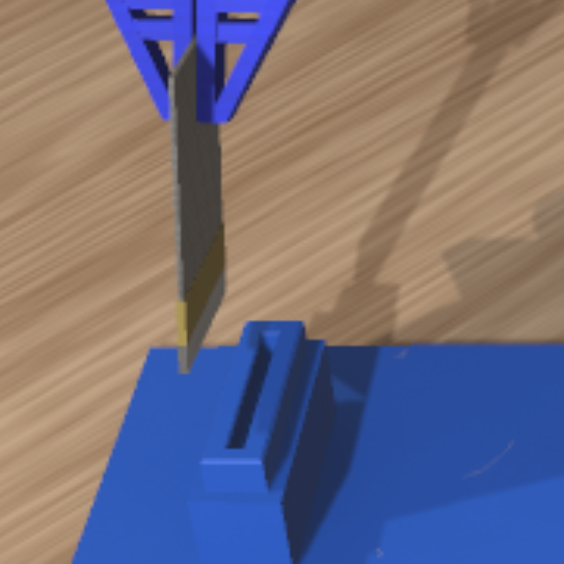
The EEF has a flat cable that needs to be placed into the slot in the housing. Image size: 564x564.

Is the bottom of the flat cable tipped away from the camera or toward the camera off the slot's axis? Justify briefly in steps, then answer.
If it were straight, the flat cable would be seen about 55° from end-on
It's seen about 62° from end-on
Its top leans 62 - 55 = 7° away from the camera, so its bottom points toward the camera
Answer: toward
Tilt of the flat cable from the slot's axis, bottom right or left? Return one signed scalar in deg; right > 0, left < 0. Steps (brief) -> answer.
Bottom at (203, 331)
30 mm back along its center line: (195, 108)
If it were straight, that would be at (162, 127)
The difference has a component of 35.5 px right
At about 8.43 px/mm, that's 35.5 / 8.43 = 4.2 mm
Its top leans asin(4.2 / 30) = 8° that way, so its bottom points left
Answer: -8
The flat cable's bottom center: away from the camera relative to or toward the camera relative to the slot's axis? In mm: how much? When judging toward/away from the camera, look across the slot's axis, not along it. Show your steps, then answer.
Bottom at (203, 331), slot at (253, 388)
Gap along the axis ≈ 9.0 mm
Pushed straight in, it lands at (214, 387)
Its miss has a component of 8.0 px away from the camera
Scale that way ≈ 4.63 px/mm
Offset = 8.0 / 4.63 = 1.7 mm
Answer: 1.7 mm away
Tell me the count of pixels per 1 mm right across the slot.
7.8
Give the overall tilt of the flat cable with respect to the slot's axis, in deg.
11
